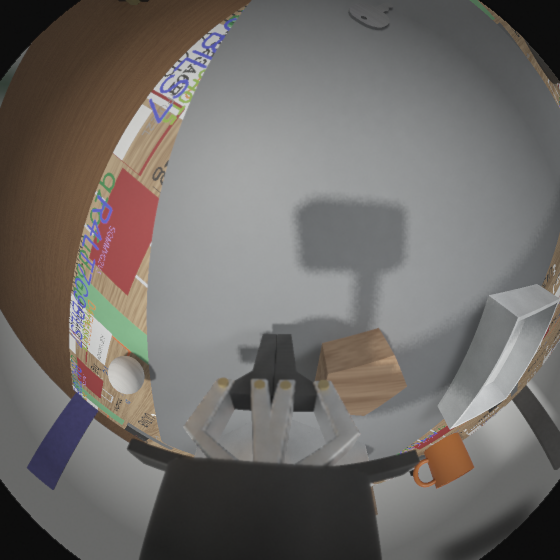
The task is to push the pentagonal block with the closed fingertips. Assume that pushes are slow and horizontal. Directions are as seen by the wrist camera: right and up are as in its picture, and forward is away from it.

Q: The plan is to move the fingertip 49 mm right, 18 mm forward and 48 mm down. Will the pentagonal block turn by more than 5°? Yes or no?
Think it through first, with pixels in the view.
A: The push goes from (277, 342) to (345, 394).
In the view, it goes mostly right.
The center of mass is at (358, 376).
The push's line passes below the center of mass.
Pushing right, below the center of mass, turns it counterclockwise.
Answer: Yes

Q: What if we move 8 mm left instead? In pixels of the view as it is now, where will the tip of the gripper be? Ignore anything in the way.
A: (262, 342)
